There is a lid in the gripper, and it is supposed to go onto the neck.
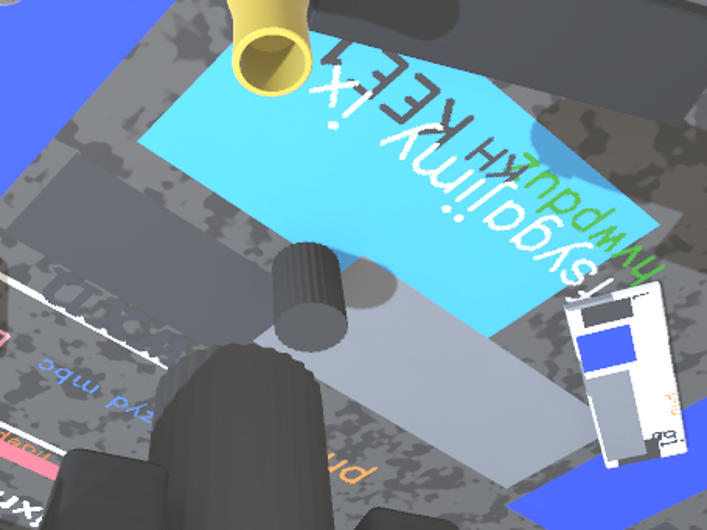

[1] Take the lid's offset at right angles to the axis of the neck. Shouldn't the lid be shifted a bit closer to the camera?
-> Yes
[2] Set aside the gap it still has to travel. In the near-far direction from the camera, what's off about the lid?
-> It's too far from the camera.
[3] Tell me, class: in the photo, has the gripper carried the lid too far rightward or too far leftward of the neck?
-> It has carried it too far leftward.
